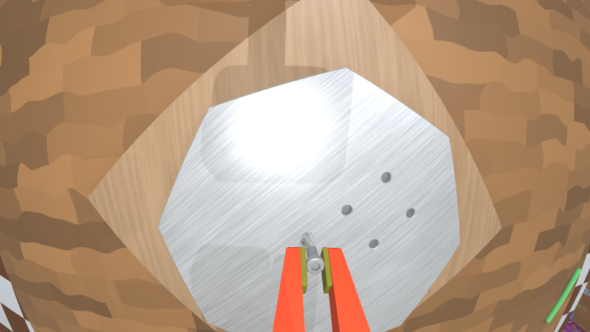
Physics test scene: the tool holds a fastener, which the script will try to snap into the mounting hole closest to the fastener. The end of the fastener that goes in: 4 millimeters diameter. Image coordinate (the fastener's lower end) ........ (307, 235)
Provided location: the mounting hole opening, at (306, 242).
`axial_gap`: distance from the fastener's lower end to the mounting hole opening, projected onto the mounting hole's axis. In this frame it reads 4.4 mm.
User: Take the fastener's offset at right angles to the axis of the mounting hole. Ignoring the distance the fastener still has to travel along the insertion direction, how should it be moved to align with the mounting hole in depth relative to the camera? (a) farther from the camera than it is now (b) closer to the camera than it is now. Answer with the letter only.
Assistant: a
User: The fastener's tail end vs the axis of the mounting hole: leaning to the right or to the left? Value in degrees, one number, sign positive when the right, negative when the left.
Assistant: 0
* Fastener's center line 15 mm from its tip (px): (312, 253)
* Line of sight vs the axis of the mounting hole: 26 deg
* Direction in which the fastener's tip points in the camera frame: [-0.06, -0.18, 0.98]
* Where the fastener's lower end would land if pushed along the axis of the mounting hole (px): (306, 231)
